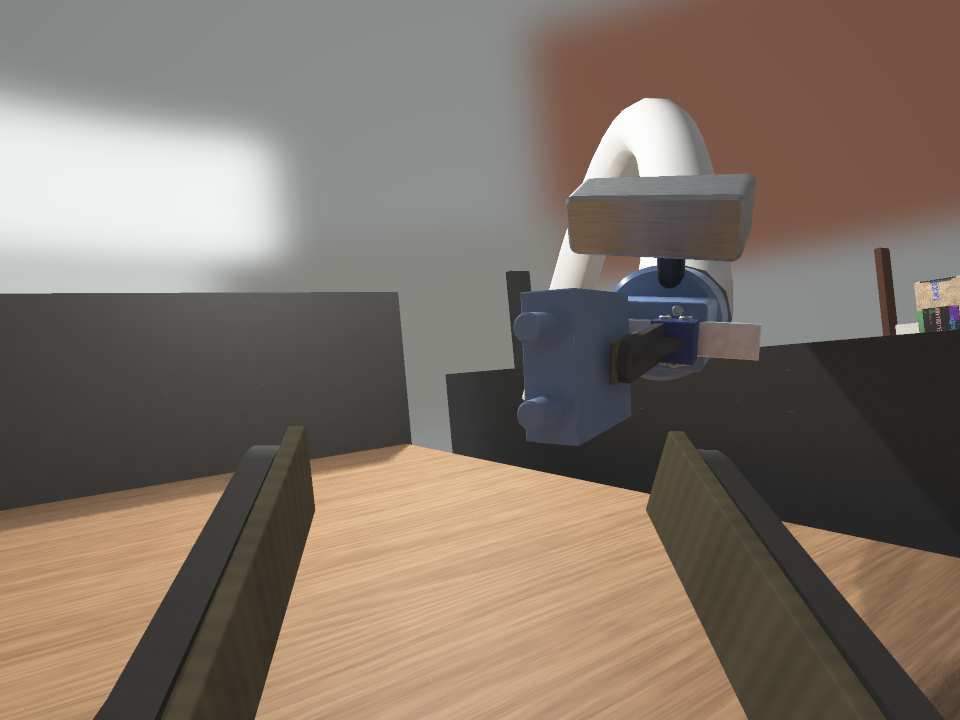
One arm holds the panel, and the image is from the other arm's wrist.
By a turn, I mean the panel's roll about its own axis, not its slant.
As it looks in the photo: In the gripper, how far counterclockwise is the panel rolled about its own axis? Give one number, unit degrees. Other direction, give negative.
5

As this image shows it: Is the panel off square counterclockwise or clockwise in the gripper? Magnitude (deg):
5° counterclockwise

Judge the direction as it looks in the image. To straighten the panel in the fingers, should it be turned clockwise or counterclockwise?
Clockwise

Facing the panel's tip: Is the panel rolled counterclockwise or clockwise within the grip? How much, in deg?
5° counterclockwise
